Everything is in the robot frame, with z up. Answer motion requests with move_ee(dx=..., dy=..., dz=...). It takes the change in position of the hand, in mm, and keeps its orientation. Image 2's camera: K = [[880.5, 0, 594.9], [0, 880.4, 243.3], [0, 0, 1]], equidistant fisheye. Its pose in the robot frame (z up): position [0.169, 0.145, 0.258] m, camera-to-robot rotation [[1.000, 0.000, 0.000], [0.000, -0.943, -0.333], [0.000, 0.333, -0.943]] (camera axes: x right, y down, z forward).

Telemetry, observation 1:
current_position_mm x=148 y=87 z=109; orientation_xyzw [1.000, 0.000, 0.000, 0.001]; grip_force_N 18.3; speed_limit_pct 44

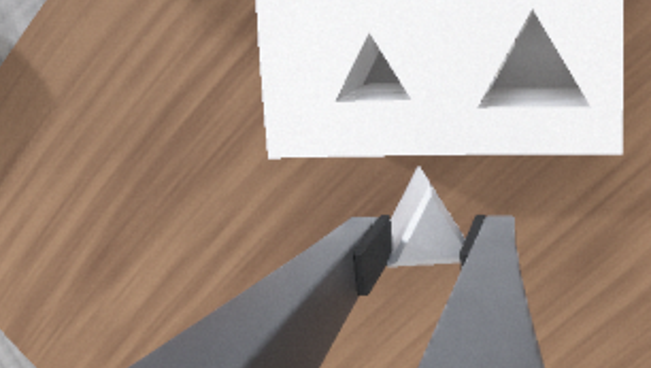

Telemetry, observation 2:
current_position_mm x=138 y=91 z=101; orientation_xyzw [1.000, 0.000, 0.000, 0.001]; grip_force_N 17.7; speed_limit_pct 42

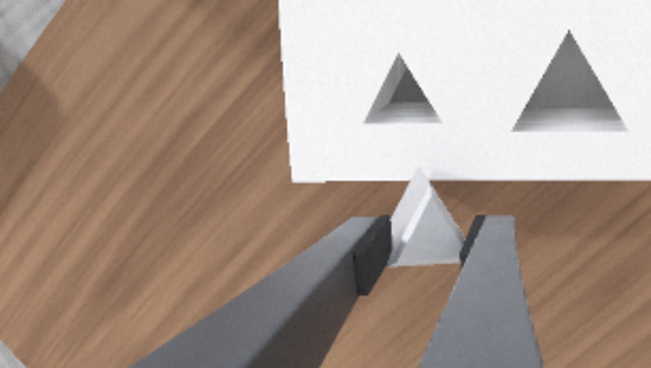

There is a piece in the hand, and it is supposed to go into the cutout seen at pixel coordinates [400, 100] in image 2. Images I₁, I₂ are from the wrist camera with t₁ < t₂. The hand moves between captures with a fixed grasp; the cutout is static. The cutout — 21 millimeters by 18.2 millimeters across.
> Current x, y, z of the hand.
x=138 y=91 z=101
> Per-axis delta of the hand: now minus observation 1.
x=-10 y=4 z=-8
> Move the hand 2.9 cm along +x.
move_ee(dx=29, dy=0, dz=0)
